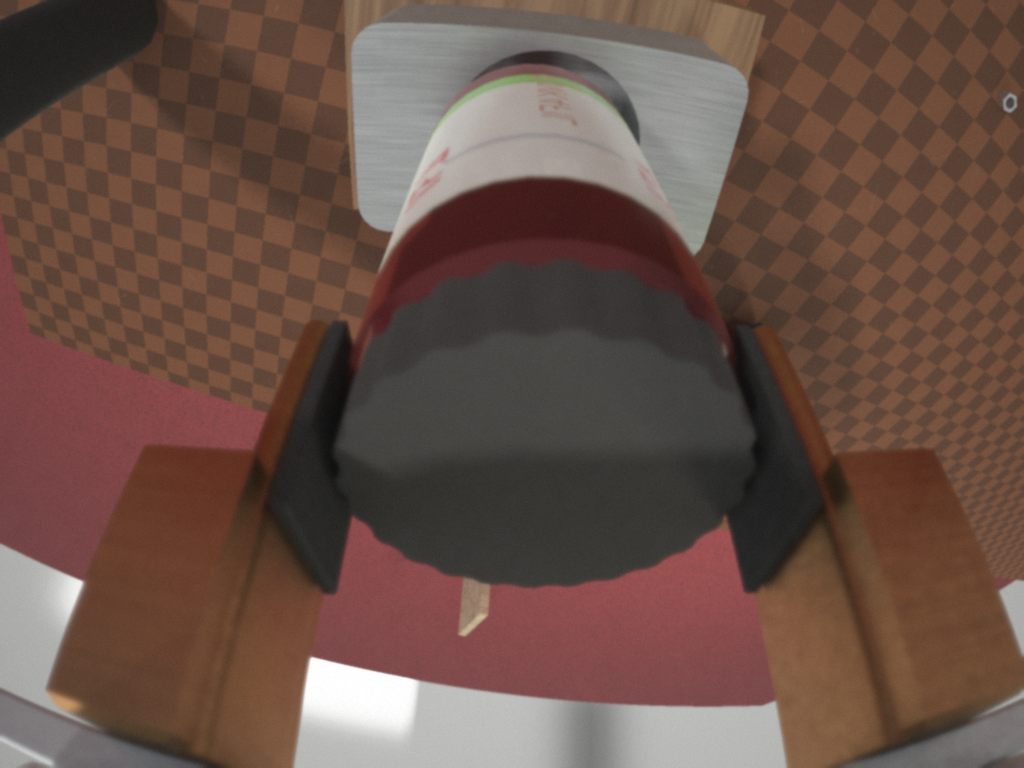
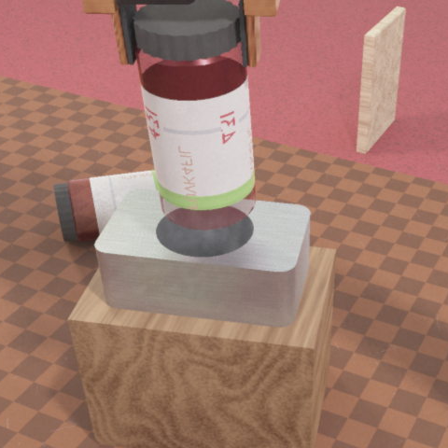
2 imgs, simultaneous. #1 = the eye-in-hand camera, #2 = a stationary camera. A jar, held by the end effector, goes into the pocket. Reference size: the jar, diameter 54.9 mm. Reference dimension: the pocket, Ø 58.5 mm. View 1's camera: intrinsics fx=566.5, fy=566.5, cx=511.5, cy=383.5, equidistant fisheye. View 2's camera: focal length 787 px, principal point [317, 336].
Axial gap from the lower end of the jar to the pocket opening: 18.5 mm
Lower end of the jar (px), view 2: [209, 204]
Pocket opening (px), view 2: [205, 228]
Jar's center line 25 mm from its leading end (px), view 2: [204, 166]
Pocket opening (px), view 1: [544, 141]
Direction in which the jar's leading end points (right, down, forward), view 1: [0.01, -0.69, 0.72]
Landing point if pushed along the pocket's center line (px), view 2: [211, 231]

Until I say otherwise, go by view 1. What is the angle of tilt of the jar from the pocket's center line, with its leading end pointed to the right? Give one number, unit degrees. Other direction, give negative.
-2

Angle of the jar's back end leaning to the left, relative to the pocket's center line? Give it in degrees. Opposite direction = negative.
-2
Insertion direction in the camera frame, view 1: [0.04, -0.72, 0.70]

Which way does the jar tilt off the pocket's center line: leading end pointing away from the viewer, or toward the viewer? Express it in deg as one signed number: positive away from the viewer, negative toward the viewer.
2
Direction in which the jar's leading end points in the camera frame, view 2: [0.01, 0.73, 0.68]
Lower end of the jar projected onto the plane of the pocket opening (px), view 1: [532, 135]
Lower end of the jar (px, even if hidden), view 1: [531, 158]
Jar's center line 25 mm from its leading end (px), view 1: [533, 195]

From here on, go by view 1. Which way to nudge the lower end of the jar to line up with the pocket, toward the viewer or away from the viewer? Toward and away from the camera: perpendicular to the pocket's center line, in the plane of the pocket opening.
Away

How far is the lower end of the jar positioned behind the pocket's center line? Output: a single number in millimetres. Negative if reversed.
-2.1

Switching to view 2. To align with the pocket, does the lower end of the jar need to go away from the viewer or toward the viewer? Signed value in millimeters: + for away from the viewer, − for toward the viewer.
2.8

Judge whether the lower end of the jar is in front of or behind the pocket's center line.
In front
